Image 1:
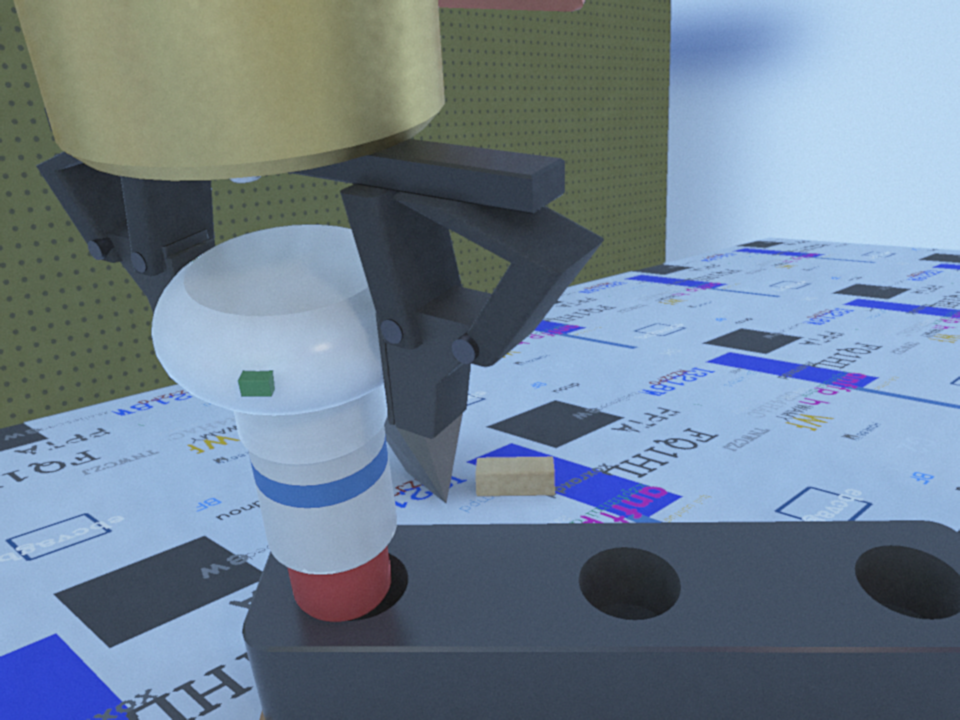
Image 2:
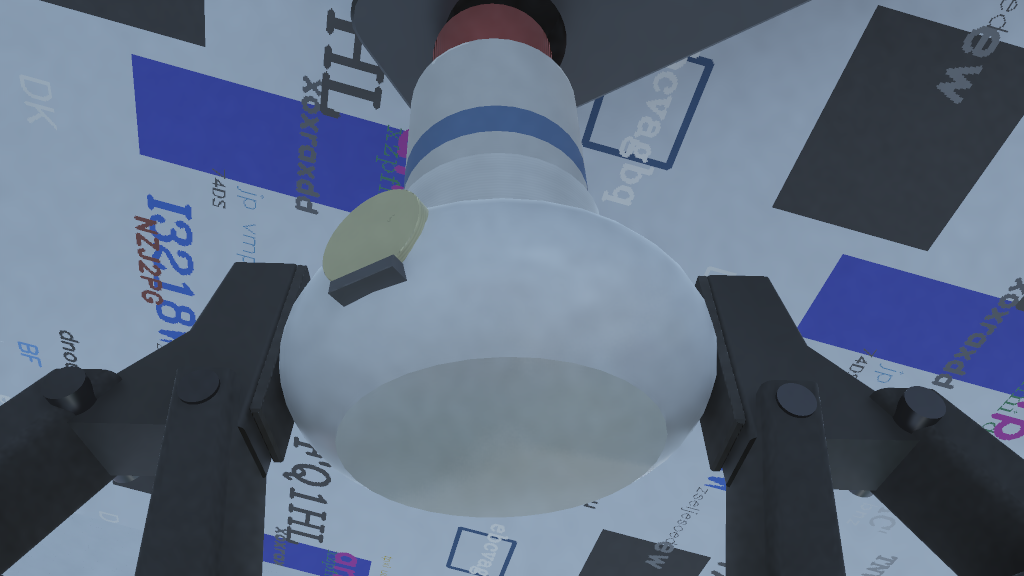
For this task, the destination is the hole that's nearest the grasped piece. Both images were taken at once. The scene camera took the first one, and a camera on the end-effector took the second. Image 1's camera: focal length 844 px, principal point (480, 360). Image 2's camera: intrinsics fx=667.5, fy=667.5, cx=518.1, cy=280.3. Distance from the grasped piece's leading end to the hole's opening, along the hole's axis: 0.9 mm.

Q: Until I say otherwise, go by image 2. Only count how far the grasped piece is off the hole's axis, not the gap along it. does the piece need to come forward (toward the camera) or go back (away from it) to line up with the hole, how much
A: forward, 3.3 mm
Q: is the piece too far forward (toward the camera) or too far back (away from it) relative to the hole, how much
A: too far back, 3.3 mm
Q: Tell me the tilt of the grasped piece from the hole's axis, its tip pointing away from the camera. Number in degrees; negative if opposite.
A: -2
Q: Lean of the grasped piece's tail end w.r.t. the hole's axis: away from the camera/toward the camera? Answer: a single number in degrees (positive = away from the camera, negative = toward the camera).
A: +2
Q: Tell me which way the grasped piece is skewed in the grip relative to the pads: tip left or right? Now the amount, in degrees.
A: Left, 3 degrees
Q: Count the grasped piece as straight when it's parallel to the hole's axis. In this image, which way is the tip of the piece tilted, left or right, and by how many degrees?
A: Left, 3 degrees
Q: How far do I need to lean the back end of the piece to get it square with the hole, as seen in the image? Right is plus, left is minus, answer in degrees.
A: -3°
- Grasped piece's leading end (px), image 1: (342, 584)
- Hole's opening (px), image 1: (359, 583)
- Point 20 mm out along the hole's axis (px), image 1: (349, 523)
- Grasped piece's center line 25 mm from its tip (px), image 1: (330, 513)
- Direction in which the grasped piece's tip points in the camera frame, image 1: [0.03, 0.84, 0.55]
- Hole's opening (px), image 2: (505, 42)
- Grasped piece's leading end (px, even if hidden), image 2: (492, 58)
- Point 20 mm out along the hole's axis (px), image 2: (503, 91)
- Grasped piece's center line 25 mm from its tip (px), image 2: (494, 127)
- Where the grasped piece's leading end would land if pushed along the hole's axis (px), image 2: (492, 56)
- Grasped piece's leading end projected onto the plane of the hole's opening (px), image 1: (343, 586)
